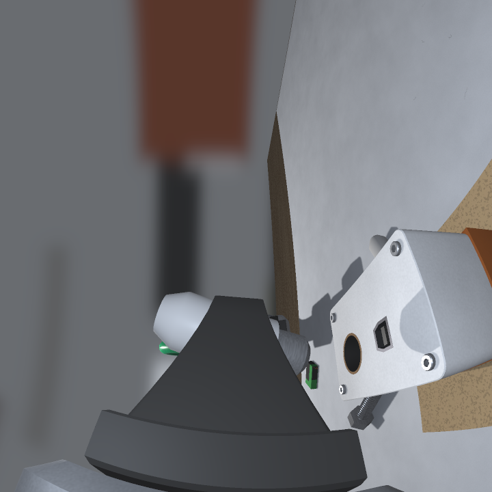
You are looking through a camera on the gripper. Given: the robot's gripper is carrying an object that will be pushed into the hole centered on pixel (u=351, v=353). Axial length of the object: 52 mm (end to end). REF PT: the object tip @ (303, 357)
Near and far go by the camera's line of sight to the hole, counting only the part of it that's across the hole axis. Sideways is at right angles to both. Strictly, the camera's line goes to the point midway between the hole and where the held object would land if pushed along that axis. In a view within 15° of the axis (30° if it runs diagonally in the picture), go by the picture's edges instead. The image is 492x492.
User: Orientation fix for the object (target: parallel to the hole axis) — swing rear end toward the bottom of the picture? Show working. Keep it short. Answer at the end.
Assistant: Tip at (303, 357)
50 mm back along its center line: (166, 315)
If it were straight, that would be at (161, 356)
The difference has a component of 40.2 px toward the top of the picture
At about 2.85 px/mm, that's 40.2 / 2.85 = 14.1 mm
Its rear end leans asin(14.1 / 50) = 16° that way, so its tip points toward the bottom of the picture
Answer: yes

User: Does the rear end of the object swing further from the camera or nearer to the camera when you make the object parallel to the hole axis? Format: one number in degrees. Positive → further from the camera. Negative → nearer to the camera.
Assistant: 8

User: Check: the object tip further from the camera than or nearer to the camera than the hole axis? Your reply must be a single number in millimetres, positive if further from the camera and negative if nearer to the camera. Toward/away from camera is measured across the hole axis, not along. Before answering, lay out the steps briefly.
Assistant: Tip at (303, 357), hole at (351, 353)
Gap along the axis ≈ 24.5 mm
Pushed straight in, it lands at (363, 351)
Its miss has a component of 11.8 px nearer to the camera
Scale that way ≈ 1.12 px/mm
Offset = 11.8 / 1.12 = 10.5 mm
Answer: -10.5
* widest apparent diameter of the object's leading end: 30 px
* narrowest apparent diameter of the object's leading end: 12 px
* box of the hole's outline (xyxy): [344, 335, 360, 371]
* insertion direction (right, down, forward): [1.00, 0.02, 0.06]
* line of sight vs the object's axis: 67 degrees
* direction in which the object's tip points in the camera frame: [0.94, 0.33, 0.06]
